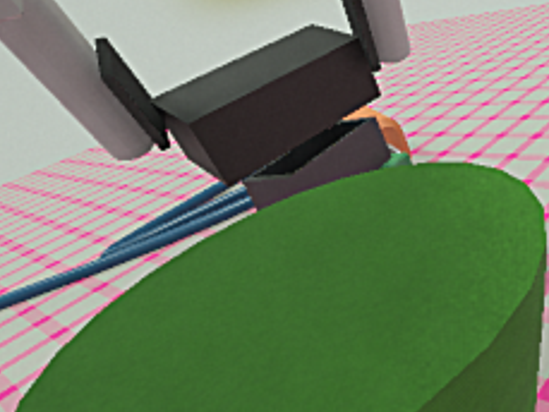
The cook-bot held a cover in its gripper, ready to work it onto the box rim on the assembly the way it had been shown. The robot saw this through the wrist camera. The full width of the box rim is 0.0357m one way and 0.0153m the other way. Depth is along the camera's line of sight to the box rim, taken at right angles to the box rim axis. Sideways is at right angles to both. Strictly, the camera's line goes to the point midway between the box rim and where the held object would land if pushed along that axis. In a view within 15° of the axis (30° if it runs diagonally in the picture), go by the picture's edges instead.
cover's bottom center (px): [289, 127]
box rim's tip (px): [313, 146]
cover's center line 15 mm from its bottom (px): [261, 72]
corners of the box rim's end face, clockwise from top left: [241, 181], [333, 121], [375, 115], [289, 177]
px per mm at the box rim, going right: 4.1
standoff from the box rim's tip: 7.4 mm
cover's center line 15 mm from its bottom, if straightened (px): [261, 68]
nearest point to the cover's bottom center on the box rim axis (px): [301, 119]
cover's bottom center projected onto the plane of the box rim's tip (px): [302, 153]
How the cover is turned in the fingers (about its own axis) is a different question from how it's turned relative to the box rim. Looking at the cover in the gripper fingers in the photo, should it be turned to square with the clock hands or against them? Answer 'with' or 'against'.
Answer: with
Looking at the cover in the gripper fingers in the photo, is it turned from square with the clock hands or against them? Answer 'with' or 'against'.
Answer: against
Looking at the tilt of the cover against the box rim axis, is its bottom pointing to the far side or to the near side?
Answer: far side
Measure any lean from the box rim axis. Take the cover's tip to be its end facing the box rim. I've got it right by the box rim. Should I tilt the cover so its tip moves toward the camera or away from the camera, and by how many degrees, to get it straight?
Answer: Tip toward the camera, 12.5°
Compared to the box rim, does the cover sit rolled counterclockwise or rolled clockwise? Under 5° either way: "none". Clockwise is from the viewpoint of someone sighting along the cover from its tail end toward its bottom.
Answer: clockwise
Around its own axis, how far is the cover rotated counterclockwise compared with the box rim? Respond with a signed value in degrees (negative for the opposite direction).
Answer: -22.9
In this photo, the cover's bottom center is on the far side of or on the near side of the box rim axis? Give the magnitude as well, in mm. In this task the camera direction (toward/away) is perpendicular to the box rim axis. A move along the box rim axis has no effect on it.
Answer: Unclear from this view: somewhere between 7.0 mm to the near side and 3.0 mm to the far side. I'd look again from closer, or from another side.
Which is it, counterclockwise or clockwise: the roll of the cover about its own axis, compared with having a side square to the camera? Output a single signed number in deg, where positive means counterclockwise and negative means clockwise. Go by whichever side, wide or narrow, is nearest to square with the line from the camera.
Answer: 18.7
